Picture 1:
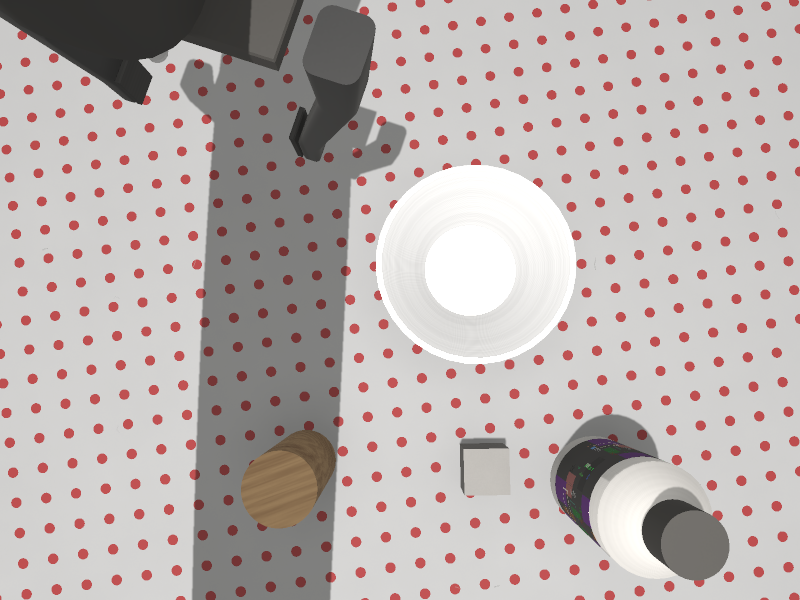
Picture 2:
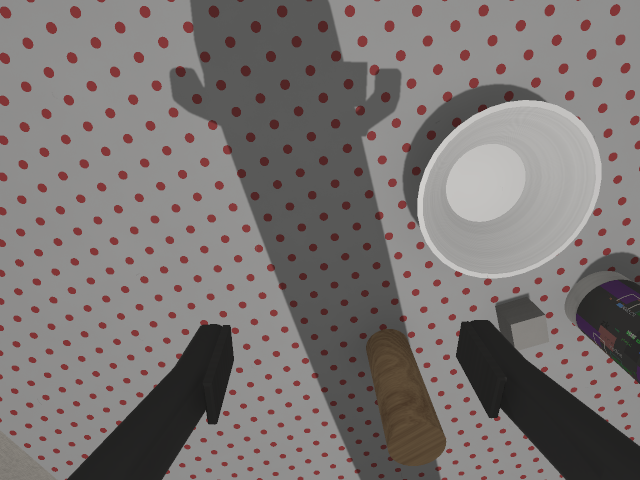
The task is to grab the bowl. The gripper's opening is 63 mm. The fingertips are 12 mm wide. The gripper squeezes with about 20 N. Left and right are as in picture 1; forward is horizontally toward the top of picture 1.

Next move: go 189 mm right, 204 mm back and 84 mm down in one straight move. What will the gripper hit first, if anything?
The bottle
